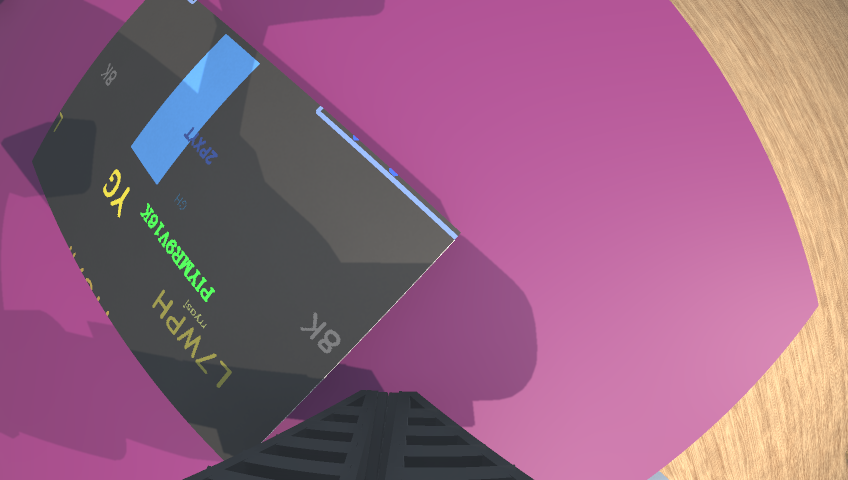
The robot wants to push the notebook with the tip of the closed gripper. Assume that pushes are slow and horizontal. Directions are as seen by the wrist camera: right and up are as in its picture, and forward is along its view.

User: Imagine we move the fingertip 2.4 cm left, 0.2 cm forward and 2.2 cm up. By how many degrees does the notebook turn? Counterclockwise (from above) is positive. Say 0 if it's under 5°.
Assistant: 0

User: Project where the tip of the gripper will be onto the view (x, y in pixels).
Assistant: (293, 322)
